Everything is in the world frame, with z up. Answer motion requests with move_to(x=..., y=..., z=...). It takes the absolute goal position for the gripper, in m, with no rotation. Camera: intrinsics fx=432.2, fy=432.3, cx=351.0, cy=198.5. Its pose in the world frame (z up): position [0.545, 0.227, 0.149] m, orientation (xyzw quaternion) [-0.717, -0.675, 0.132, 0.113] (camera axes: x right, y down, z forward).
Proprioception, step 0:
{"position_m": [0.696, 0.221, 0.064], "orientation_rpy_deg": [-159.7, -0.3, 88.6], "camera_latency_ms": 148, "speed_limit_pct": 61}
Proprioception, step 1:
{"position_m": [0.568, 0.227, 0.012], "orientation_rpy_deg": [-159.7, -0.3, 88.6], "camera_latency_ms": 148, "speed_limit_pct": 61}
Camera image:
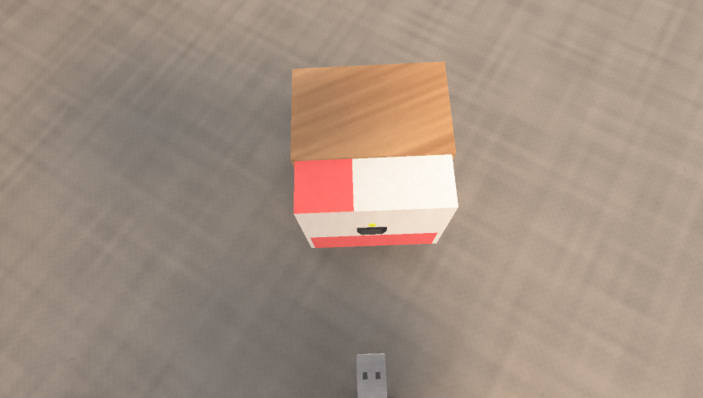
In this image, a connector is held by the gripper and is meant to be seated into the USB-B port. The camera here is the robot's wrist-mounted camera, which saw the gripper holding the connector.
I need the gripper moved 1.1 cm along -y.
move_to(x=0.568, y=0.216, z=0.012)
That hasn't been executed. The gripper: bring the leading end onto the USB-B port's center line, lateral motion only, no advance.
move_to(x=0.568, y=0.229, z=0.024)
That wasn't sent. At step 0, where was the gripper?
[0.696, 0.221, 0.064]
